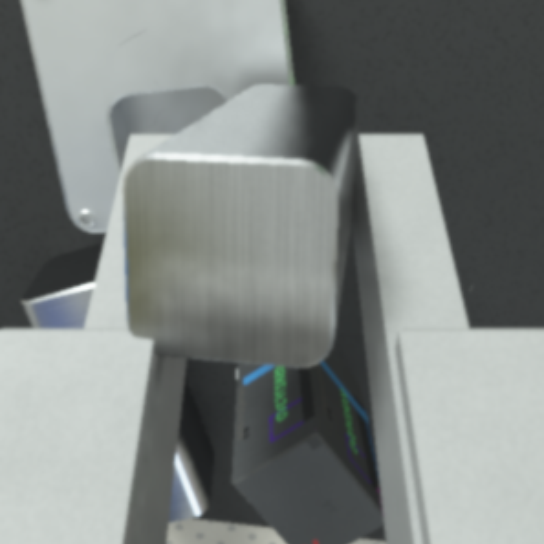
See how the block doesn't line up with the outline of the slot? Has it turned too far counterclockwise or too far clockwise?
clockwise
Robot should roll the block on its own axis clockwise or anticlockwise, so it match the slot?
anticlockwise
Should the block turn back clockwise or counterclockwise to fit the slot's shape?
counterclockwise
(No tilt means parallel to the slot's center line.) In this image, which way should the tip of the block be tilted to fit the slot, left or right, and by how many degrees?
Left, 11 degrees
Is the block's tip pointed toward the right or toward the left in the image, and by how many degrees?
Toward the right, 11°
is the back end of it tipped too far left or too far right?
left
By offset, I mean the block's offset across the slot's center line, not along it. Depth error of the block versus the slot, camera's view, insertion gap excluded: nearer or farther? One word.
nearer
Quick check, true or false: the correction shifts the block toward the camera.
False
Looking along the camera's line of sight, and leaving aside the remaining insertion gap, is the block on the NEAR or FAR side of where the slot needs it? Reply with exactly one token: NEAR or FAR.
NEAR
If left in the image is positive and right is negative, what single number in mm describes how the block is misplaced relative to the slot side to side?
-31.7 mm
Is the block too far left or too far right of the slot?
right
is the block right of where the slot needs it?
yes
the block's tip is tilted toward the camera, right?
no
